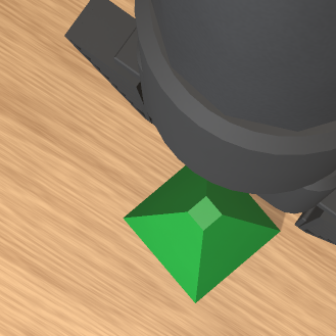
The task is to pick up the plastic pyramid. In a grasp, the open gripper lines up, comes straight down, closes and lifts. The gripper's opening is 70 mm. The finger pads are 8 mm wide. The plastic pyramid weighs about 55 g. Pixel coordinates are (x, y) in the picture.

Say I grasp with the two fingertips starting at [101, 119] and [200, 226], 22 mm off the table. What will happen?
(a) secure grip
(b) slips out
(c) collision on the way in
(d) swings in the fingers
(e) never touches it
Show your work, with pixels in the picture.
Way in: a finger hits the plastic pyramid at [198, 224].
Answer: c
